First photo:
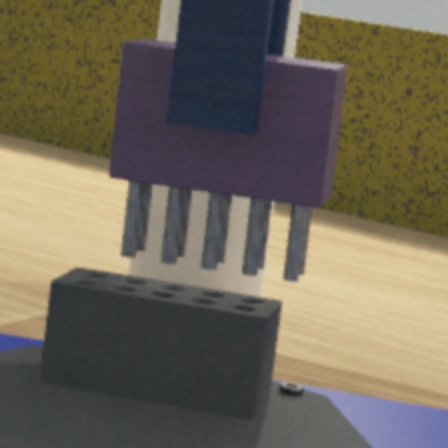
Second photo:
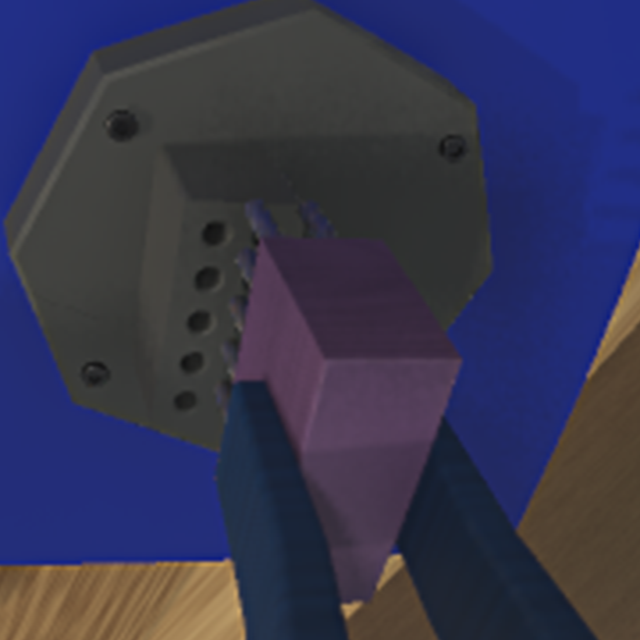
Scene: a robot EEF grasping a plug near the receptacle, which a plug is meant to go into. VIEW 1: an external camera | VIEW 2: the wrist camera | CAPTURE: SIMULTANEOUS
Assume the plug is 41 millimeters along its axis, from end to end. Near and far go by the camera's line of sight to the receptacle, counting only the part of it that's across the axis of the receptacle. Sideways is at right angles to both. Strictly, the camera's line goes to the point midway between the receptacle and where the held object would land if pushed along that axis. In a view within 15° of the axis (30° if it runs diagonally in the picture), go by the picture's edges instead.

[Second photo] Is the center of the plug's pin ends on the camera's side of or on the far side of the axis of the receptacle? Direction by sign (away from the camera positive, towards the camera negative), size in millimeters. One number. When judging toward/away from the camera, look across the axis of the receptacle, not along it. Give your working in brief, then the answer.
The second photo: leading end at [264, 303], receptacle at [225, 323]
The first photo: leading end at [212, 264], receptacle at [168, 291]
Let g be the gap along the axis, d the offset away from the second photo's camera, and s the offset to the right in the second photo
s ≈ 6.8 mm
In the second photo it looks -0.6 mm out along the axis: 0.61 g + 0.79 d - 0.03 s = -0.6
In the first photo it looks 6.1 mm out along the axis: 0.98 g - 0.06 d - 0.19 s = 6.1
Solving: g = 7.2 mm, d = -6.0 mm
Answer: -6.0

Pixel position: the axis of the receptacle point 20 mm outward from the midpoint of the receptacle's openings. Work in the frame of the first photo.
[181, 191]

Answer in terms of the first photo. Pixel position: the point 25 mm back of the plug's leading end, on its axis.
[227, 137]

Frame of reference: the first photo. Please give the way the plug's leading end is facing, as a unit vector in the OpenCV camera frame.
[-0.12, 0.99, 0.11]

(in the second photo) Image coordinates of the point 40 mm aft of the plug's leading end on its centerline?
[350, 490]

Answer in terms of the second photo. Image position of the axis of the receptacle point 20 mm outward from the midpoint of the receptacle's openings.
[257, 402]

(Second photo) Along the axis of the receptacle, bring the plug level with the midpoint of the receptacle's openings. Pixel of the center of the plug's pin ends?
[251, 277]

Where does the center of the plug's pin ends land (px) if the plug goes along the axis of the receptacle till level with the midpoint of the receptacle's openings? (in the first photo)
[208, 300]

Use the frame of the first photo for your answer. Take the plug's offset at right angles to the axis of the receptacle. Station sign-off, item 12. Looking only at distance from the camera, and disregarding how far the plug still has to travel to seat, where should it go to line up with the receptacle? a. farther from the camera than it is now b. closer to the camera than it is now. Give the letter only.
a

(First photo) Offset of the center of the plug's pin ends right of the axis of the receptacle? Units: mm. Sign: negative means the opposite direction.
7.9

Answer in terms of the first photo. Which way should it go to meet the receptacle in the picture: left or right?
Left
